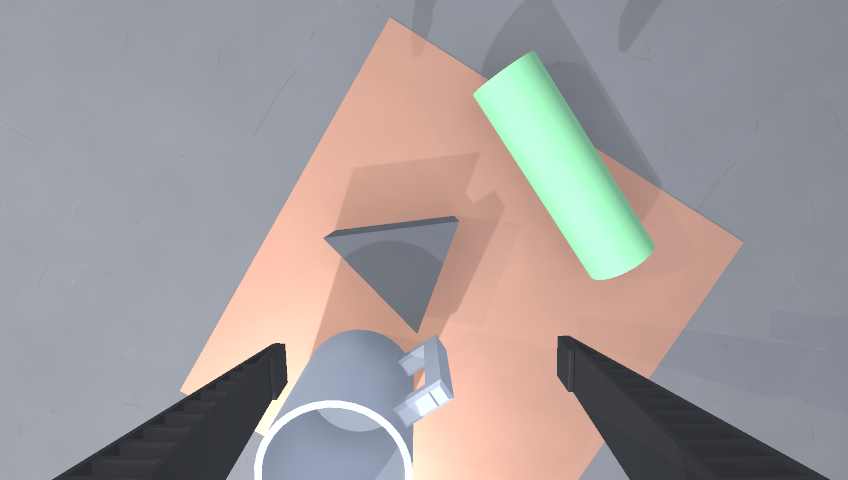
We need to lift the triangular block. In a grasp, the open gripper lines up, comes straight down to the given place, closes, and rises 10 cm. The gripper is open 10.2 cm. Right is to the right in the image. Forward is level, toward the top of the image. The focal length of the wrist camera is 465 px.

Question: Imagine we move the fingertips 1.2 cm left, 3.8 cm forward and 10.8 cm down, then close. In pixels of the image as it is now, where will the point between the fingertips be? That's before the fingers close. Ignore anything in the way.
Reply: (400, 227)

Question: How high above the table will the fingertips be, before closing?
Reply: 2.2 cm

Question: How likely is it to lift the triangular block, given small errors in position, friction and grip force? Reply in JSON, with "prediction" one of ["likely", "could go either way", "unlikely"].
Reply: {"prediction": "likely"}
